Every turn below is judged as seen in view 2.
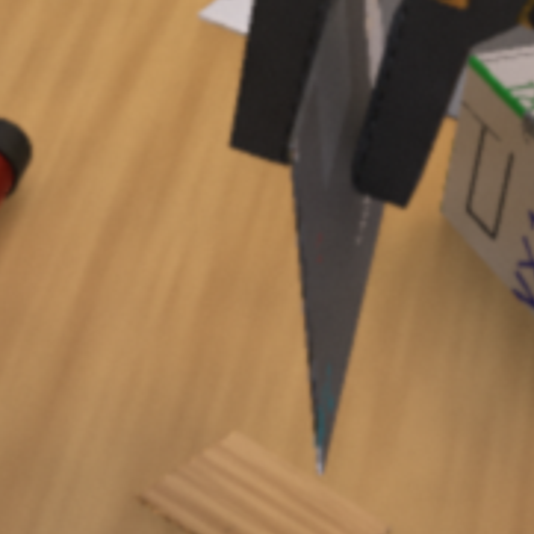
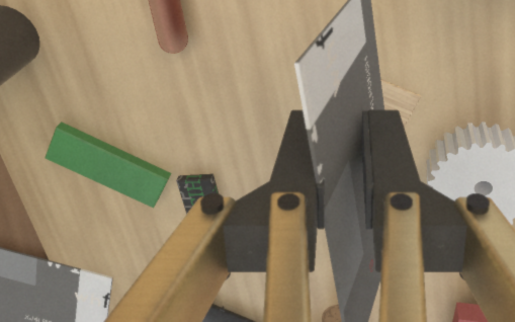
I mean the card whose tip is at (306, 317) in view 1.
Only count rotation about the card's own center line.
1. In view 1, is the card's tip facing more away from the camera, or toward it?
toward
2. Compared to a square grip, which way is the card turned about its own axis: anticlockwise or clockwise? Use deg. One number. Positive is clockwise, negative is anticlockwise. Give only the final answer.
17
